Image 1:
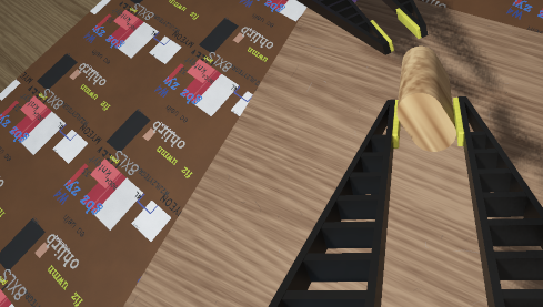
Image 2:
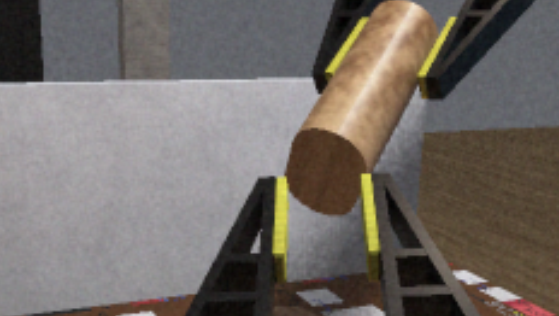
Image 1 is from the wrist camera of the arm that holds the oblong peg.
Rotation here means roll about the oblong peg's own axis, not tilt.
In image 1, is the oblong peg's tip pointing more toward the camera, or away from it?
Away
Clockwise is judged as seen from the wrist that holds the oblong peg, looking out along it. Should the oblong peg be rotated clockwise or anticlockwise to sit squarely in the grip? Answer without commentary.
Clockwise
